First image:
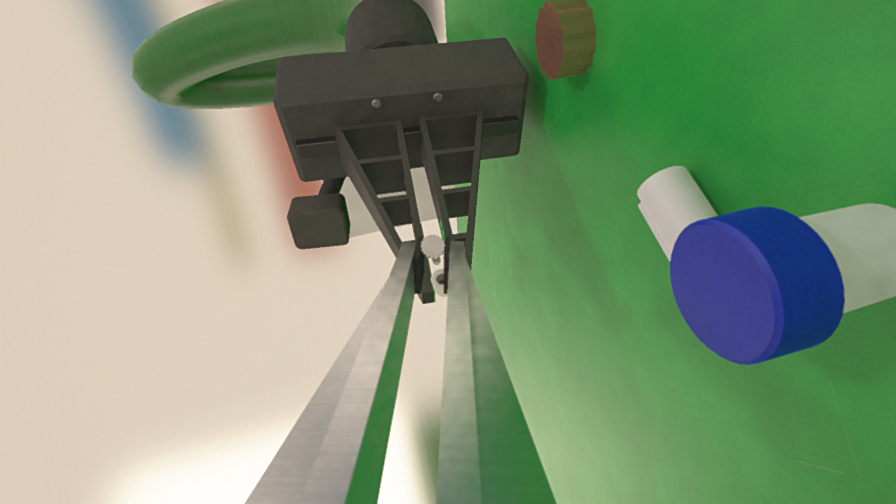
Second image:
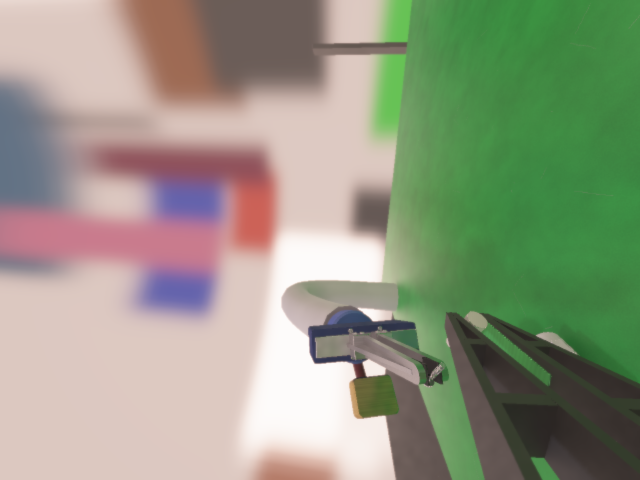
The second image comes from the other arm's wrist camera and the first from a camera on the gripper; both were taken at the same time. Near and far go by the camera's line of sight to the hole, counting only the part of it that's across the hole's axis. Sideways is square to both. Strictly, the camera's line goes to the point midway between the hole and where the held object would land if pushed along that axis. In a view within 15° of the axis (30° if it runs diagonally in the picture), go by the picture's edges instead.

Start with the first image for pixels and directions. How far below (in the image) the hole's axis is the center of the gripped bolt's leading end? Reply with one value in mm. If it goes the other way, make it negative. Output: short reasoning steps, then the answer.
Tip at (436, 261), hole at (442, 278)
Gap along the axis ≈ 16.4 mm
Pushed straight in, it lands at (438, 269)
Its miss has a component of 9.6 px up in the image
Scale that way ≈ 2.55 px/mm
Offset = 9.6 / 2.55 = 3.8 mm
Final answer: -3.8
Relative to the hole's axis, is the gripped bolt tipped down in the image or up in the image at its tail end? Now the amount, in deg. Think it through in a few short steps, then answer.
Tip at (436, 261)
20 mm back along its center line: (433, 248)
If it were straight, that would be at (433, 248)
The difference has a component of 0.0 px down in the image
At about 3.16 px/mm, that's 0.0 / 3.16 = 0.0 mm
Its tail end leans asin(0.0 / 20) = 0° that way
Final answer: 0 degrees
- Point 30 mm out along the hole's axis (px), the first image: (438, 264)
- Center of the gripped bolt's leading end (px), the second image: (443, 365)
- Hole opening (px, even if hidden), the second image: (454, 344)
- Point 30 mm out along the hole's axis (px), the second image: (432, 367)
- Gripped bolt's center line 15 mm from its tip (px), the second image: (432, 375)
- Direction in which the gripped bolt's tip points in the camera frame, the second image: [0.08, -0.76, -0.64]
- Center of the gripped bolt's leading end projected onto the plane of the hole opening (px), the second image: (456, 351)
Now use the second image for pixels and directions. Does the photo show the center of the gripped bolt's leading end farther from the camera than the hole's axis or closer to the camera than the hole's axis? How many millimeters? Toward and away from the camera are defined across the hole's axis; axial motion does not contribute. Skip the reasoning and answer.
3.0 mm closer
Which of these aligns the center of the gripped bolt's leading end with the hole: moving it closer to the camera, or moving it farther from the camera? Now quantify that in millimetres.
3.0 mm farther
